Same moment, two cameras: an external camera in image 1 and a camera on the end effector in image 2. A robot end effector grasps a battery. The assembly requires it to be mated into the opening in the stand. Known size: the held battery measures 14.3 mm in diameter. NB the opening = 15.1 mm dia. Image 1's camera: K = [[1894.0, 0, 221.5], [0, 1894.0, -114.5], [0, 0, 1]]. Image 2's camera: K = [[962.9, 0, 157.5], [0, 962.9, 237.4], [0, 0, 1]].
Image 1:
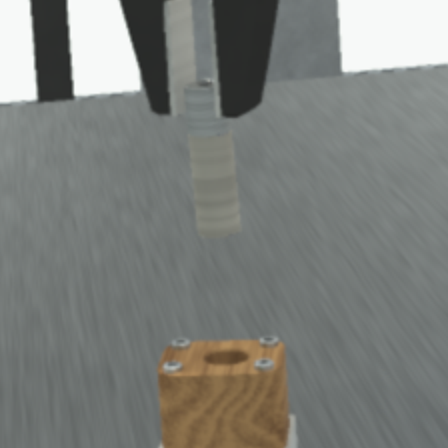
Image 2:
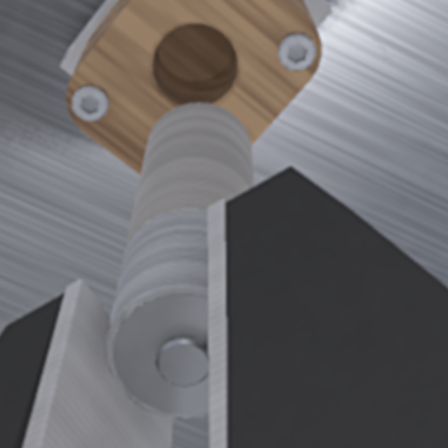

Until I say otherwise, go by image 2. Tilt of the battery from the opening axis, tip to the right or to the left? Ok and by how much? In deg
1° right
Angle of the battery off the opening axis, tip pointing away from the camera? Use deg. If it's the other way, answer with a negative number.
-1
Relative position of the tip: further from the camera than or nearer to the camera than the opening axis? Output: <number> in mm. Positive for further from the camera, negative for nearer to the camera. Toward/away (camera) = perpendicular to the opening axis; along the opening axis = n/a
0.3
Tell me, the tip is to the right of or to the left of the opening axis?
right
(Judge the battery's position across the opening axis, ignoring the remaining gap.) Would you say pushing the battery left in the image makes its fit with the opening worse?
No
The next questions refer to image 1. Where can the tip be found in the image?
(219, 232)
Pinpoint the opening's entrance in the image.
(226, 356)
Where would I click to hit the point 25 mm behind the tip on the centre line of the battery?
(212, 158)
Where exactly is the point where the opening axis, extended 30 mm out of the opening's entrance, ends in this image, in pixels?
(221, 268)
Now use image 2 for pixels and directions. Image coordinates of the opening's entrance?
(195, 67)
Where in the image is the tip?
(199, 152)
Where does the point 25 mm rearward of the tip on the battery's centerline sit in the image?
(193, 233)
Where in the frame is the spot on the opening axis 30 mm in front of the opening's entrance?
(193, 121)
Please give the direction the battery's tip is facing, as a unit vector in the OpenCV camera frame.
[0.06, -0.45, 0.89]
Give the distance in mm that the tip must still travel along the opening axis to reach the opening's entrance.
42.5 mm
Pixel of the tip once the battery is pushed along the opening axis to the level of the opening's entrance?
(200, 68)
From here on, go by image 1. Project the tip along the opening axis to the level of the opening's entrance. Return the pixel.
(227, 357)
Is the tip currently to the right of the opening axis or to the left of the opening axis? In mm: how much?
0.3 mm right
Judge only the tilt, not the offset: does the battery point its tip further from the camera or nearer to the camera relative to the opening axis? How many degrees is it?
0°
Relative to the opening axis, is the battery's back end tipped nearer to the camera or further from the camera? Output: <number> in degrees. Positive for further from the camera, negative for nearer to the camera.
0
